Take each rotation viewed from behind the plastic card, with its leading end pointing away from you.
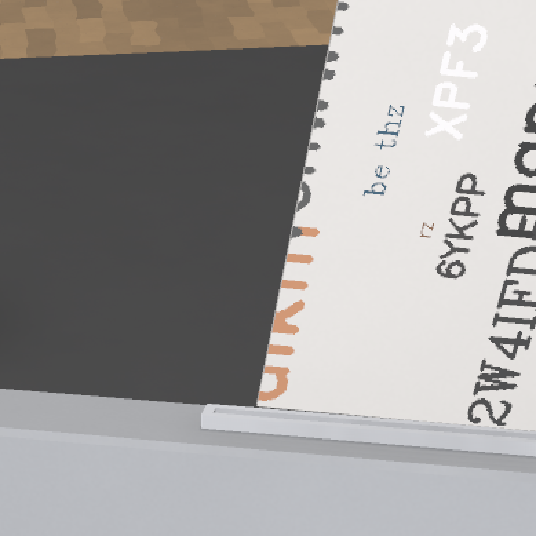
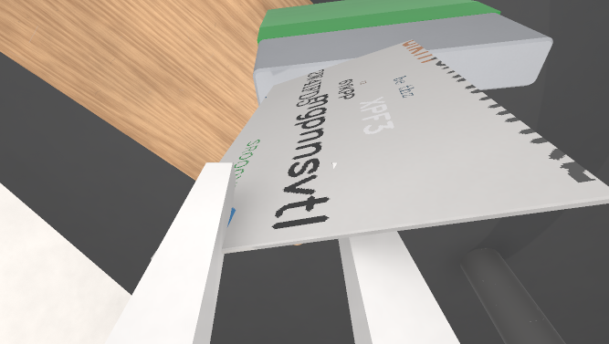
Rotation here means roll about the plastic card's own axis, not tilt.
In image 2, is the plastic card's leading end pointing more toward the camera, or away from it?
Away
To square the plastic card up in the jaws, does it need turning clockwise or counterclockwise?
Clockwise
